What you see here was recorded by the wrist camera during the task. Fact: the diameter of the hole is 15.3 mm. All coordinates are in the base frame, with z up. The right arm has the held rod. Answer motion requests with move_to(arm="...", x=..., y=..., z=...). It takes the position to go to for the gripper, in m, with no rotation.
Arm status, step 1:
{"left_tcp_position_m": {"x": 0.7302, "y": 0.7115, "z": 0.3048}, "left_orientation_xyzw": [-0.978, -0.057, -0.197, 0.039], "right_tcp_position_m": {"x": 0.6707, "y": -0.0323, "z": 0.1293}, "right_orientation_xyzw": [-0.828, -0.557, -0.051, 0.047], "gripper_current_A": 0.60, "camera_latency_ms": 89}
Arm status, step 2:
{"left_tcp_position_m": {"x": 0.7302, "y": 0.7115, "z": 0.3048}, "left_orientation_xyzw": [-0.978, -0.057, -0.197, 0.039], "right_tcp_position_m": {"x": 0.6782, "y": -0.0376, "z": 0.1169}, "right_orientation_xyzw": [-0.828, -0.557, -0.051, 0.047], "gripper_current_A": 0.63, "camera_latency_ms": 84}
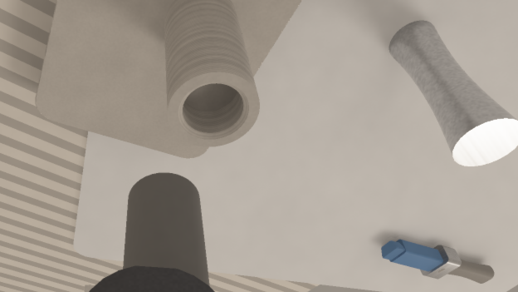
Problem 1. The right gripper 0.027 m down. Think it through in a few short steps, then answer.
Now at {"x": 0.6782, "y": -0.0376, "z": 0.1169}
Move by {"x": 0.0000, "y": 0.0000, "z": -0.0270}
x: 0.6782 + 0.0000 = 0.6782
y: -0.0376 + 0.0000 = -0.0376
z: 0.1169 - 0.0270 = 0.0899
Final answer: move_to(arm="right", x=0.6782, y=-0.0376, z=0.0899)
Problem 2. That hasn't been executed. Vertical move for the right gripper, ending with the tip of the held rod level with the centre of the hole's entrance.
move_to(arm="right", x=0.6782, y=-0.0376, z=0.0874)
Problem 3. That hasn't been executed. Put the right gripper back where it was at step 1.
move_to(arm="right", x=0.6707, y=-0.0323, z=0.1293)
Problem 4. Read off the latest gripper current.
0.63 A
